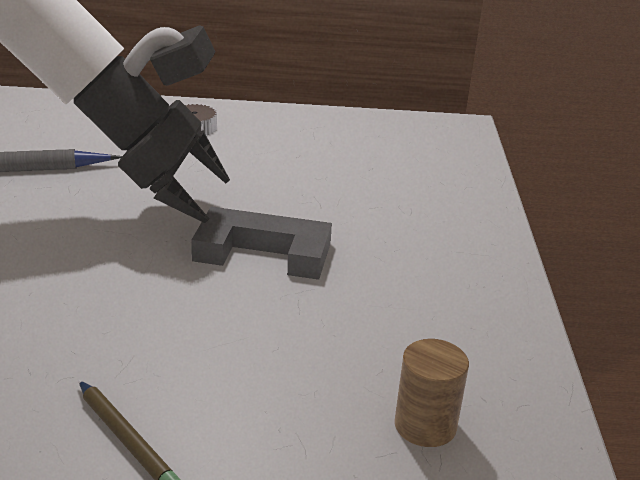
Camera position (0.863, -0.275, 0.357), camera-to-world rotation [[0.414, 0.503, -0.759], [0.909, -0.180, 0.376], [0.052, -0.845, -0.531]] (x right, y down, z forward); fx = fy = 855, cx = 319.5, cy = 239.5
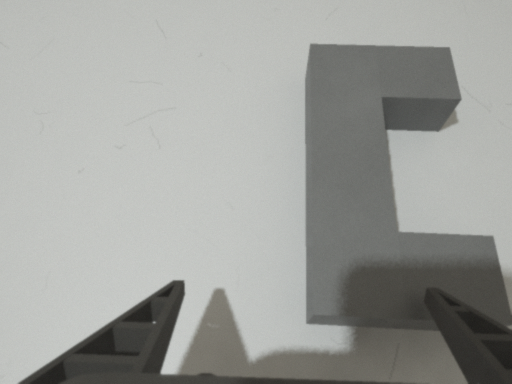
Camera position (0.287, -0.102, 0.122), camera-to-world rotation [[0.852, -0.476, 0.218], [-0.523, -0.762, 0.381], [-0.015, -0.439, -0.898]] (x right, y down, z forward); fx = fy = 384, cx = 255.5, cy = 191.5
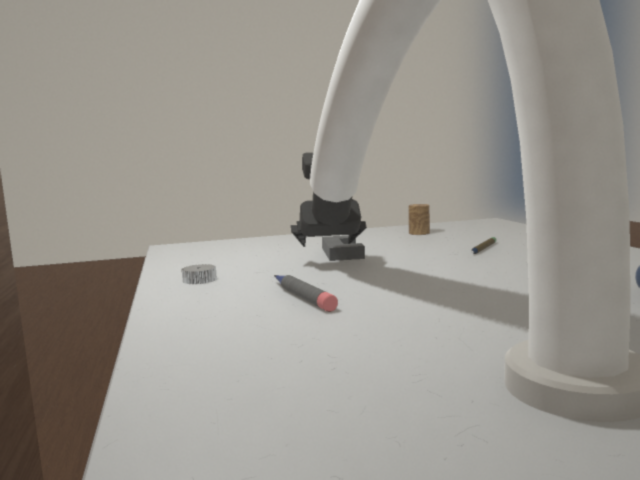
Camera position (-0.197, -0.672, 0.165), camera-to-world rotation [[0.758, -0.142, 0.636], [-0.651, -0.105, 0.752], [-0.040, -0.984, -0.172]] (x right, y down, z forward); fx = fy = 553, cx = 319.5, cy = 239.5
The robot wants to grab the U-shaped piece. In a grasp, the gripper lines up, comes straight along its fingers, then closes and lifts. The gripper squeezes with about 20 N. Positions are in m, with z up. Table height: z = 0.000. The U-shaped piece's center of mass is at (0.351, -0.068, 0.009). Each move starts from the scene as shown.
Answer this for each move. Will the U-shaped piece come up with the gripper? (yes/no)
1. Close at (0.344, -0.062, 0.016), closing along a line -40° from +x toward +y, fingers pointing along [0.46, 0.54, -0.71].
yes
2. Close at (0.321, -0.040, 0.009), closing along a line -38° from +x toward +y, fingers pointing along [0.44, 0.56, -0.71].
no
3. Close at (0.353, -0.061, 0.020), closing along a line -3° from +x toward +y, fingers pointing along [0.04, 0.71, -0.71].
no
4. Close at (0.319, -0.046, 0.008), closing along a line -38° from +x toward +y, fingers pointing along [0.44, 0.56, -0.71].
no
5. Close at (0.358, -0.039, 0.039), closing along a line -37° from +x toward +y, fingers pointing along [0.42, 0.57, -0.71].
no
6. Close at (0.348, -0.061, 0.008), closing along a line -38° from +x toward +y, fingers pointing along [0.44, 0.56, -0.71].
yes
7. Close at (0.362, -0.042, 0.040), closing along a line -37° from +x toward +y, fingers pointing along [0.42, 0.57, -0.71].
no
